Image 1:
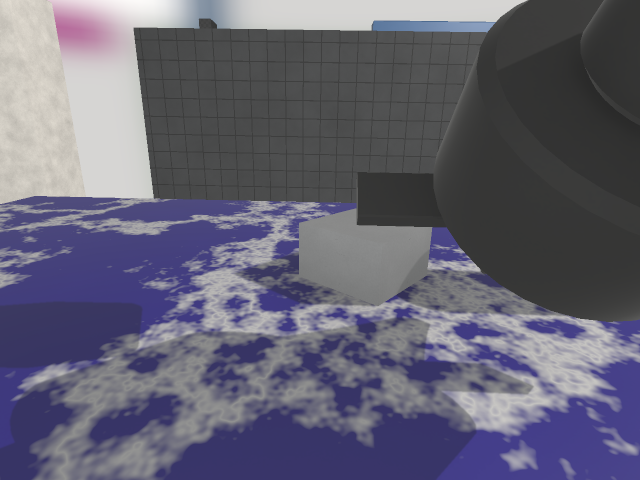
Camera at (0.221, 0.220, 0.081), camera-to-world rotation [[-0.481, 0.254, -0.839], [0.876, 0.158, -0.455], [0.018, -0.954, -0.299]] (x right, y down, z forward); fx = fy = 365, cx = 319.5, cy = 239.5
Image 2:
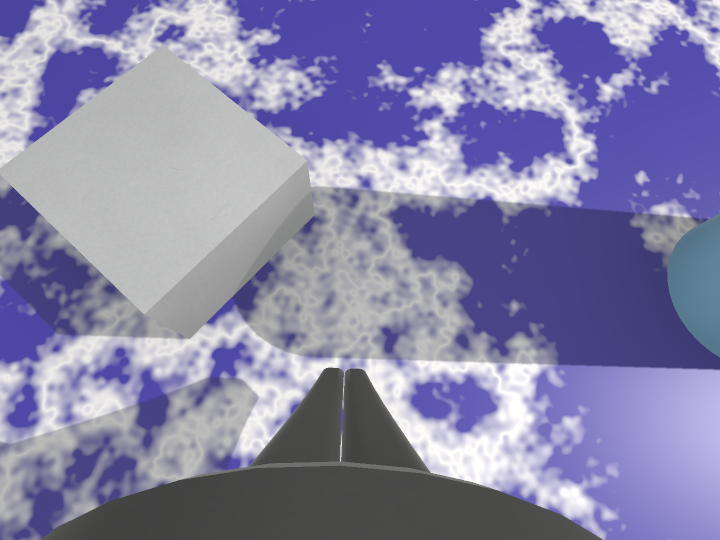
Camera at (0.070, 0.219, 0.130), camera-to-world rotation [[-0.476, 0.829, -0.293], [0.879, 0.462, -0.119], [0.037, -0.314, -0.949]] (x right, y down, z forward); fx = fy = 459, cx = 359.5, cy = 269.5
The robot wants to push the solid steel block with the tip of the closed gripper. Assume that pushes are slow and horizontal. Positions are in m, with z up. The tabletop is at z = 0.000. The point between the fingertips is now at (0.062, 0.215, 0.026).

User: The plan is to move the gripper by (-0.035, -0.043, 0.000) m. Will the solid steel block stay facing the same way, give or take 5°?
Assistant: No

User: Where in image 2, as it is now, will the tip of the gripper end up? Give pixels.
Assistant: (261, 173)
